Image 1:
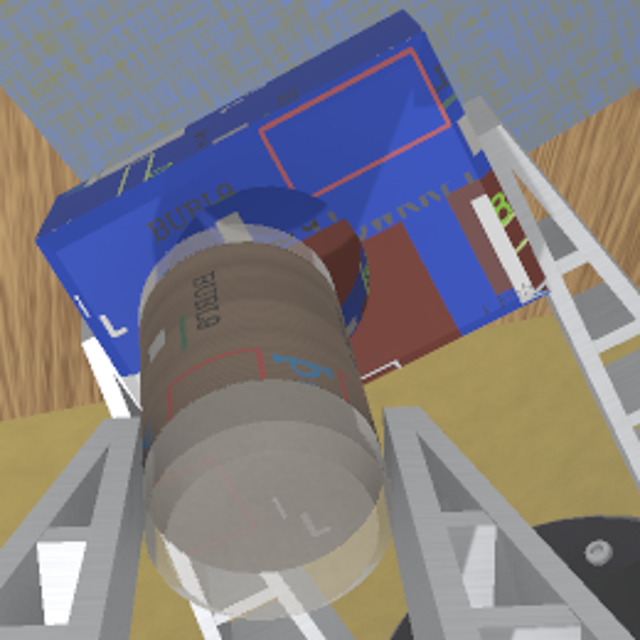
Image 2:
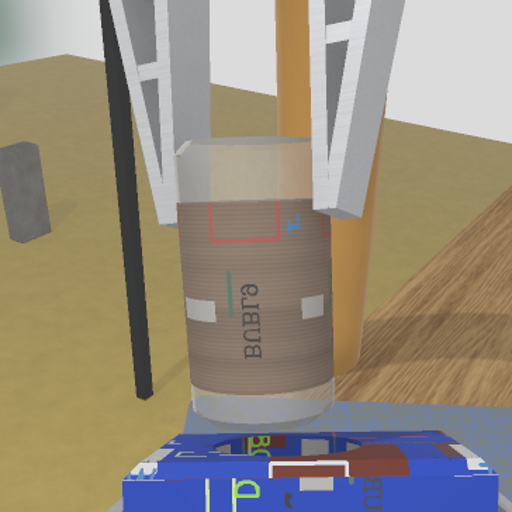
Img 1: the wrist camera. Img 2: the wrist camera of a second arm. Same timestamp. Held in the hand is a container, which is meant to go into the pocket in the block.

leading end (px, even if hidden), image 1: (237, 304)
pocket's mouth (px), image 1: (268, 284)
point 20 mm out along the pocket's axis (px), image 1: (272, 341)
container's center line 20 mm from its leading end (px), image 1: (250, 393)
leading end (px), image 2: (264, 413)
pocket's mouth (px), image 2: (287, 444)
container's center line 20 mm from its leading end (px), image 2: (258, 299)
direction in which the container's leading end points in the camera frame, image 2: [0.03, 0.95, 0.30]
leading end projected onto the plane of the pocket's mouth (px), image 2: (265, 443)
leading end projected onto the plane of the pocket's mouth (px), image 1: (237, 290)
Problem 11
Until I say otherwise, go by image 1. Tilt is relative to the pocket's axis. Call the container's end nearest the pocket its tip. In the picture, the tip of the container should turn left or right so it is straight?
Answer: right
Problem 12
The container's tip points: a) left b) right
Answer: a
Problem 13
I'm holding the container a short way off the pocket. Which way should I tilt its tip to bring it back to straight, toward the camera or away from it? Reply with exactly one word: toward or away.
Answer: away
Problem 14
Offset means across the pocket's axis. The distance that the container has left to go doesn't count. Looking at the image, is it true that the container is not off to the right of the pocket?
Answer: Yes
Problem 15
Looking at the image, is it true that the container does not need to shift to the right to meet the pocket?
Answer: No
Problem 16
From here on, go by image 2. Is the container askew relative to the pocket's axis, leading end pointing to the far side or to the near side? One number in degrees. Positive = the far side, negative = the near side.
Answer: 11
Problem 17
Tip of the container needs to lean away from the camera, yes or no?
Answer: No
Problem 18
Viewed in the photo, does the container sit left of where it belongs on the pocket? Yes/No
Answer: Yes
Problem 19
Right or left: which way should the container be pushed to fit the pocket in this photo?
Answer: It should be pushed to the right.
